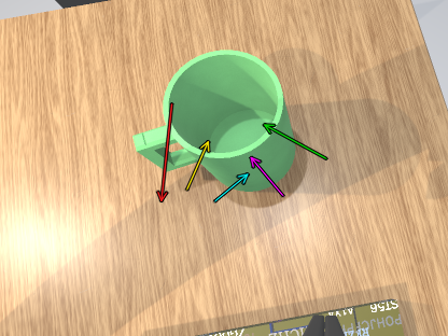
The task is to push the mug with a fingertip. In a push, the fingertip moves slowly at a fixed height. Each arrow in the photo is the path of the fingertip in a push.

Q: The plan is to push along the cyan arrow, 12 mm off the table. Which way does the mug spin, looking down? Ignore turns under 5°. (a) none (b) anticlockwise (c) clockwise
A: b
